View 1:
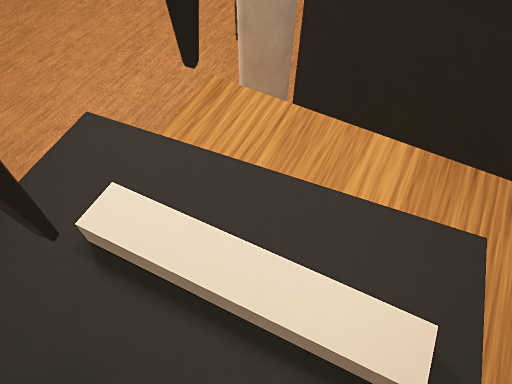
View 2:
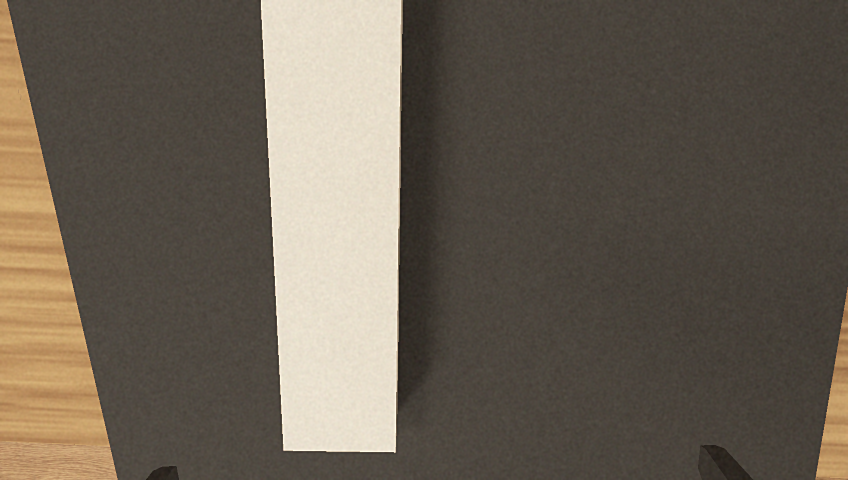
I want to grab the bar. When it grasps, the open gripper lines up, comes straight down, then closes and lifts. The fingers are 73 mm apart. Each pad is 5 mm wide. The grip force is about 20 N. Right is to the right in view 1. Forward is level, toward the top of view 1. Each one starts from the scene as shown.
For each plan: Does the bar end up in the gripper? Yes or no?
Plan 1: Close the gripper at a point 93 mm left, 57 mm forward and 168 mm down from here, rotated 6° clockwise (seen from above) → No
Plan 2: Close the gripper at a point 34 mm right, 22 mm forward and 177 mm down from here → Yes
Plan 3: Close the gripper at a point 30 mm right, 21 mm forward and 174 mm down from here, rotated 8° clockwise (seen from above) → Yes
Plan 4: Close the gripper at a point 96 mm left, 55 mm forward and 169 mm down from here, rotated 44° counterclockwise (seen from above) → No
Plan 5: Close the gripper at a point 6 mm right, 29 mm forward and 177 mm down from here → Yes
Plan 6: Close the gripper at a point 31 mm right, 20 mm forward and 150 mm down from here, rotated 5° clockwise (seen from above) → No
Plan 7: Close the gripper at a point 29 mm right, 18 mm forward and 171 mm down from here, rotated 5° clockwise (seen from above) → Yes
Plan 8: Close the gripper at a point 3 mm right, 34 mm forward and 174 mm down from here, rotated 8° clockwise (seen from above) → Yes
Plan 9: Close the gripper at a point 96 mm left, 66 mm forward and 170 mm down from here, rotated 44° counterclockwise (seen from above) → No
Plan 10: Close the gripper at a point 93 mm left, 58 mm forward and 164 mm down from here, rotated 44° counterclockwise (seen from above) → No
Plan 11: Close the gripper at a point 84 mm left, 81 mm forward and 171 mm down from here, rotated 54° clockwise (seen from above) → No
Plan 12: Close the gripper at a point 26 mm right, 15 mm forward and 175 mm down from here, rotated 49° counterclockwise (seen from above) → No
